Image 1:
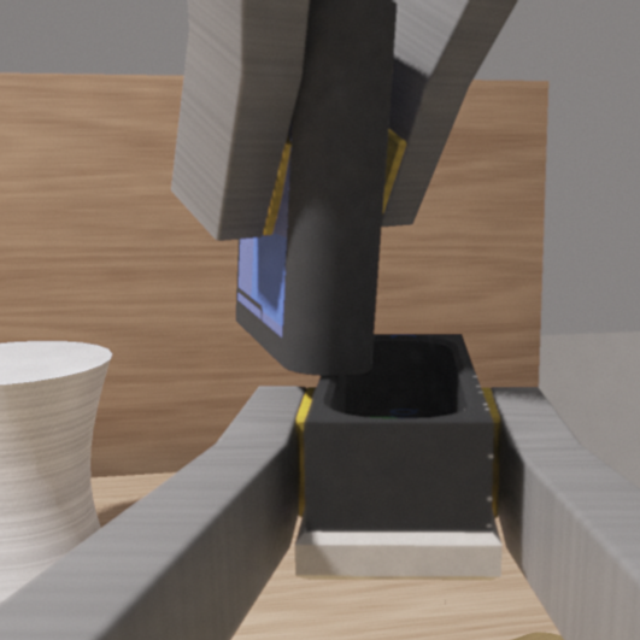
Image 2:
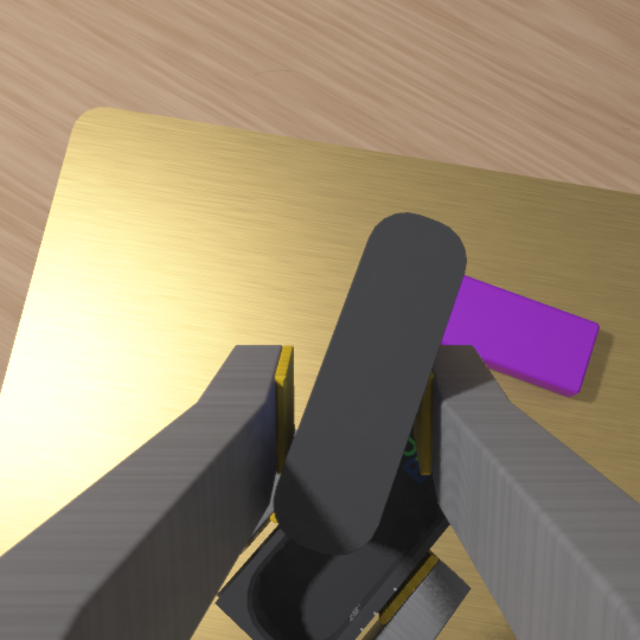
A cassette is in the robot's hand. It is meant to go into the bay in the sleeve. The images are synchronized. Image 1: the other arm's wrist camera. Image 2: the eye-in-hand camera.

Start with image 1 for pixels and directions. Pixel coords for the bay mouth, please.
(398, 369)
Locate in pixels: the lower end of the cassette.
(296, 341)
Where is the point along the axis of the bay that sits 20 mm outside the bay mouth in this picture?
(399, 256)
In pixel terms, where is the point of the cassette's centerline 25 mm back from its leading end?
(303, 213)
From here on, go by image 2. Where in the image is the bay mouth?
(364, 527)
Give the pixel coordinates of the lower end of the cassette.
(348, 403)
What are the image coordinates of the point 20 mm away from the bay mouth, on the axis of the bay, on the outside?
(366, 530)
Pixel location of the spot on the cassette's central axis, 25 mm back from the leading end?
(356, 394)
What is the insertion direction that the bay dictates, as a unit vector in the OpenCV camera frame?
[-0.03, 0.24, 0.97]
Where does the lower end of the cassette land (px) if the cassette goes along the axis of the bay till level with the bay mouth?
(348, 404)
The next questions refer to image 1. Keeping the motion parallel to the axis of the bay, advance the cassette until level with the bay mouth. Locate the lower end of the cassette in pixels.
(296, 347)
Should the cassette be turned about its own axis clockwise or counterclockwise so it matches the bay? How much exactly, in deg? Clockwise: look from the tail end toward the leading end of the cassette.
22 degrees clockwise
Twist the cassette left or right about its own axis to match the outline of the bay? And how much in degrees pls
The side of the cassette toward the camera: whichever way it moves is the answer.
22 degrees left
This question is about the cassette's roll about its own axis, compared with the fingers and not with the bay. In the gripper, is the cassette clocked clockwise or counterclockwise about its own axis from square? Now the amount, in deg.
20 degrees clockwise
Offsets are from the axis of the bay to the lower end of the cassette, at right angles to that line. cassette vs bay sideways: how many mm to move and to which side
18.9 mm, right
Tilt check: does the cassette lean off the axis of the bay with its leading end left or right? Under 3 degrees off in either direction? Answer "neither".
Left
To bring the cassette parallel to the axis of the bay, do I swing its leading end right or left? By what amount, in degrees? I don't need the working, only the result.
4 degrees right
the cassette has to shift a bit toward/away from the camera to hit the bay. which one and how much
toward, 18.8 mm
